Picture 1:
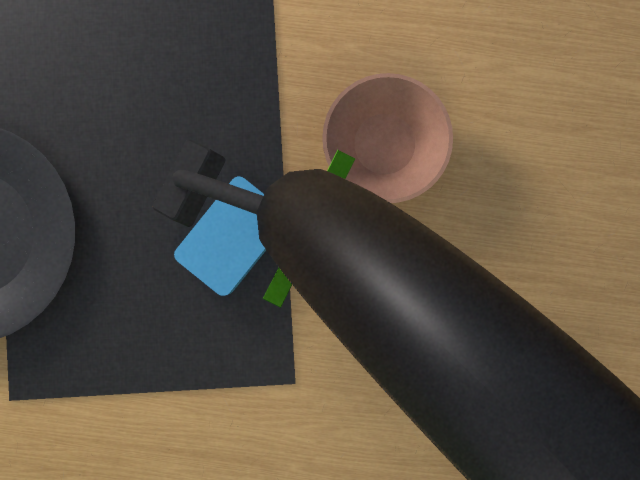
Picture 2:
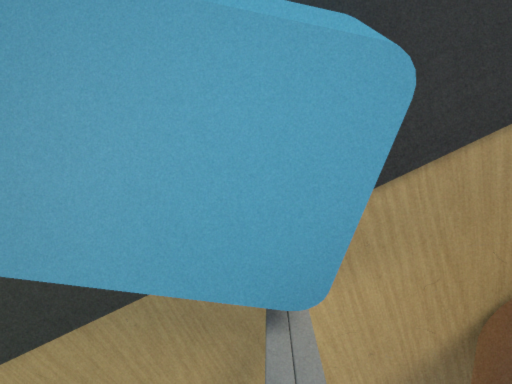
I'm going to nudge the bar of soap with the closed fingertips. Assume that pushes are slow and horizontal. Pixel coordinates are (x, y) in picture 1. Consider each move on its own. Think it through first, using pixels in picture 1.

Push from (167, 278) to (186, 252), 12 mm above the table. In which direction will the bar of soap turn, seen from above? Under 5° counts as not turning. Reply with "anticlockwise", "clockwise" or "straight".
Center of mass: (232, 236)
Looking along the push, its line passes 25 mm left of the center of mass.
Pushing on the left turns it clockwise.
Answer: clockwise

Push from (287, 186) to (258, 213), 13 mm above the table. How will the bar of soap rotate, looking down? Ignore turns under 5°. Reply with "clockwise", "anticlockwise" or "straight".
Center of mass: (232, 236)
The line of the push goes through the center of mass.
That leaves almost no lever to turn it.
Answer: straight

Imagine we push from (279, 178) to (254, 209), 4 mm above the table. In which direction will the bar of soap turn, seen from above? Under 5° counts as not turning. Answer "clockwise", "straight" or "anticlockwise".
Center of mass: (232, 236)
Looking along the push, its line passes 1 mm right of the center of mass.
That leaves almost no lever to turn it.
Answer: straight

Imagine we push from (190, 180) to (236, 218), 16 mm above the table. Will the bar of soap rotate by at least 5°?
Center of mass: (232, 236)
Looking along the push, its line passes 15 mm left of the center of mass.
Pushing on the left turns it clockwise.
Answer: Yes

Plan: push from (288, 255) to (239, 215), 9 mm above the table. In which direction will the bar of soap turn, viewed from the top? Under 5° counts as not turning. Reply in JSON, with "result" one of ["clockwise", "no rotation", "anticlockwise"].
Center of mass: (232, 236)
Looking along the push, its line passes 18 mm right of the center of mass.
Pushing on the right turns it counterclockwise.
Answer: {"result": "anticlockwise"}
